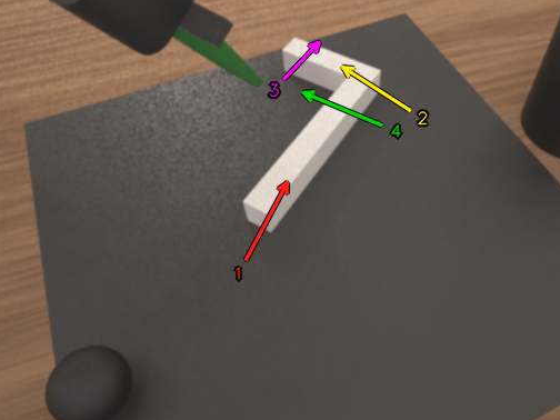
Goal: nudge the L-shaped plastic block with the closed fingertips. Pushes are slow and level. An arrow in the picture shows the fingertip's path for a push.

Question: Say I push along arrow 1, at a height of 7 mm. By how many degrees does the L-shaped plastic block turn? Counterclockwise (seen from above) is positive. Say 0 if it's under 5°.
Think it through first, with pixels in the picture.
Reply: The push goes from [246, 259] to [287, 183].
In the picture, it goes mostly up.
The center of mass is at [320, 116].
The push's line passes through the center of mass.
Pushing up, through the center of mass, slides it with almost no turn.
Answer: 0
